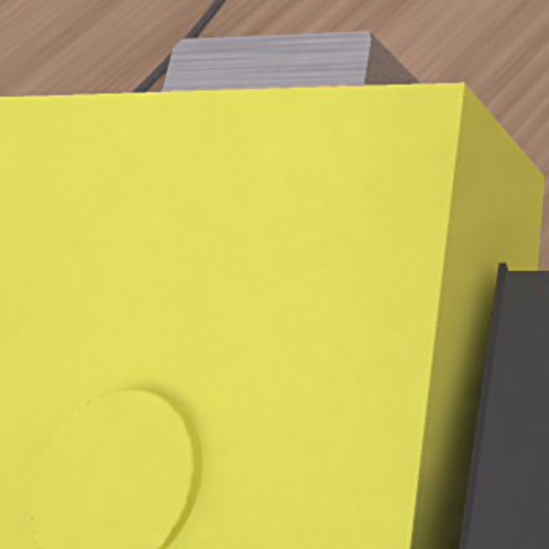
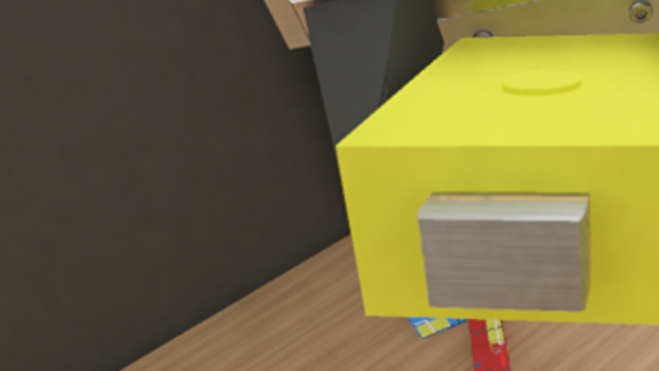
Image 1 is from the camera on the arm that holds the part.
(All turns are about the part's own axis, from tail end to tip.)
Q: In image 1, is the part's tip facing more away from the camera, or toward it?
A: Away
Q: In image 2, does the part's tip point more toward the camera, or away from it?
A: Toward
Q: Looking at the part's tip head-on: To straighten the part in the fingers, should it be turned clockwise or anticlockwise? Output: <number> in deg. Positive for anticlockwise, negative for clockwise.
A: 8
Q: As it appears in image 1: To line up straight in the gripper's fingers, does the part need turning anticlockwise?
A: No
